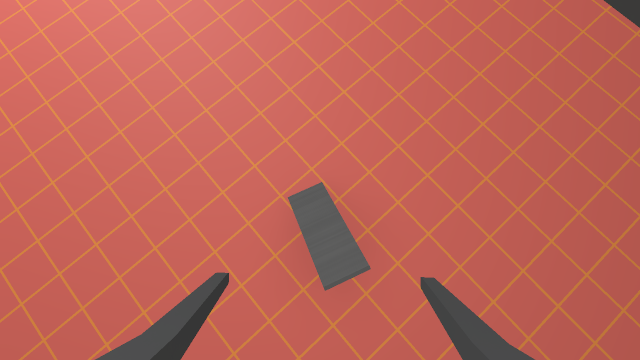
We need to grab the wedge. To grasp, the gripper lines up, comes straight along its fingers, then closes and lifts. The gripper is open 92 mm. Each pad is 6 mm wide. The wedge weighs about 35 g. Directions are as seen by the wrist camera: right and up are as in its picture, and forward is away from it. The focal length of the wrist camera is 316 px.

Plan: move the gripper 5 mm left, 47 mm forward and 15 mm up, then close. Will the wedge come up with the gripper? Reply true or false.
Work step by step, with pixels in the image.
Open fingertips: (243, 231) and (389, 234)
Their height above the table: 9 mm
Way in: clear.
The fingers overlap it by 39 mm from their tips.
Width at the pads: 28 mm
Once gripped, the pads press on it about 20° from head-on.
Weight: about 35 g
Center of mass: (329, 242)
The pads can hold that.
Answer: true
